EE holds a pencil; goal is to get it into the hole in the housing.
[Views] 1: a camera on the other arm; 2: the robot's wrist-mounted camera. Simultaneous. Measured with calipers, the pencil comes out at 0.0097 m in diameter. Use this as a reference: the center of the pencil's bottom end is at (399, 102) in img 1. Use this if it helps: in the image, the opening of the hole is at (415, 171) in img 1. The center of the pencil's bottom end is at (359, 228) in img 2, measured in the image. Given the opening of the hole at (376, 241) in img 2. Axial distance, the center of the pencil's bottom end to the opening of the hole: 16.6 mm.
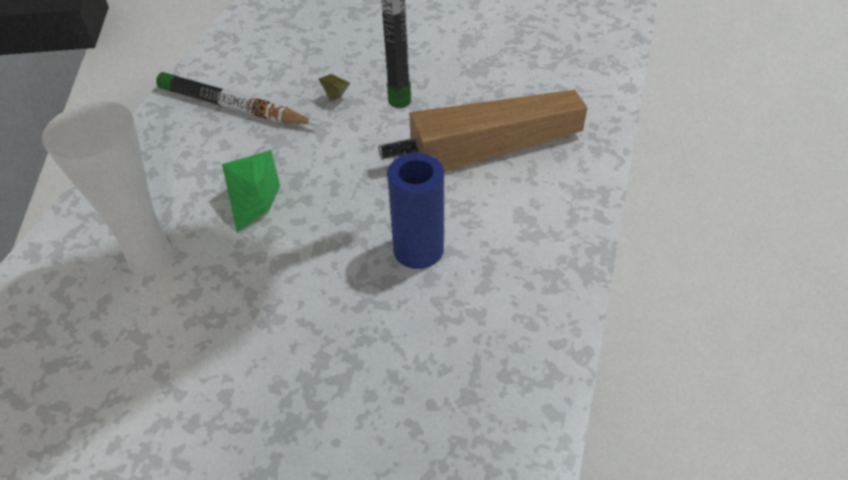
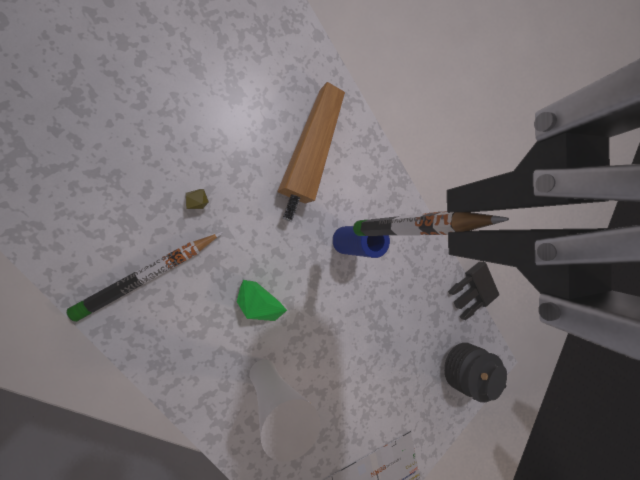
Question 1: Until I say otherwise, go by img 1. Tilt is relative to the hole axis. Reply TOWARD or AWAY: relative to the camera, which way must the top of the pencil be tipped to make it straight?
TOWARD
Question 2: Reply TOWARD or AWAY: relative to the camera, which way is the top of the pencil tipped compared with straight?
AWAY
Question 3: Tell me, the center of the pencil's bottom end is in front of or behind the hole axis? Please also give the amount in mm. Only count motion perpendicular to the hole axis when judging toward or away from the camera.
23 mm behind
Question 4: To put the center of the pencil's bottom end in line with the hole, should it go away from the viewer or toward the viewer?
toward
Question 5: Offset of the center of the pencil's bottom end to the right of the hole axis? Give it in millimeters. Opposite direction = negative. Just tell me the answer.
-5
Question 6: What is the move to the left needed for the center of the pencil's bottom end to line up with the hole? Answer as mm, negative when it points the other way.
-5
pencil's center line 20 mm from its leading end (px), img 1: (397, 60)
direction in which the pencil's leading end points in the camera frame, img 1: [0.03, 0.67, 0.74]
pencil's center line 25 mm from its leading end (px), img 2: (380, 226)
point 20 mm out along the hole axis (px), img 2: (392, 242)
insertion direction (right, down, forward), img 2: [-0.37, -0.02, 0.93]
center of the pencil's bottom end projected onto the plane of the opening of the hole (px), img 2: (347, 228)
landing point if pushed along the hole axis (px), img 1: (401, 134)
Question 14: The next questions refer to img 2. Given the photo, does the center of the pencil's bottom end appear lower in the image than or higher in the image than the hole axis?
higher
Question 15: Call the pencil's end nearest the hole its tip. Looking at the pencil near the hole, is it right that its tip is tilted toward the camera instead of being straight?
No
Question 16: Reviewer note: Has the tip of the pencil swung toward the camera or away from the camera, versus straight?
The tip has swung 1.5° away from the camera.
